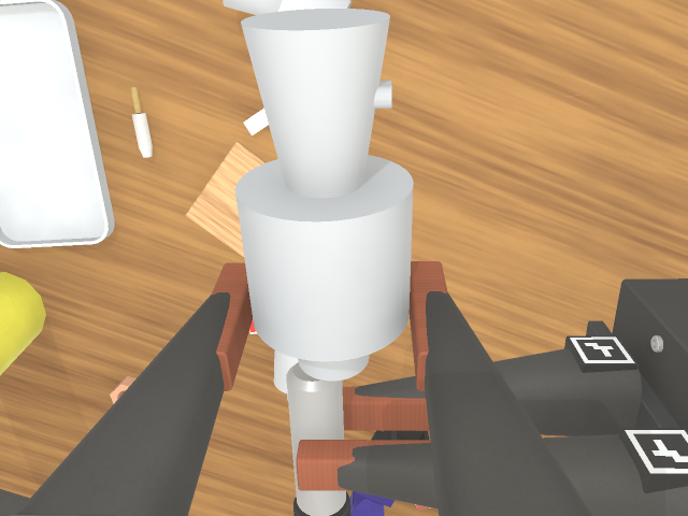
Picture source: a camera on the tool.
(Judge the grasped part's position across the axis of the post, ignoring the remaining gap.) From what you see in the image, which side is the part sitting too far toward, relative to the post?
The right
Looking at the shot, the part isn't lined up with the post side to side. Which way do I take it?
Left
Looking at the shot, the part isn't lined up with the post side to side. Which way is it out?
Right
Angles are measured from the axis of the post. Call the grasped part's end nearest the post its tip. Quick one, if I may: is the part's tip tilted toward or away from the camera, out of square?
Away
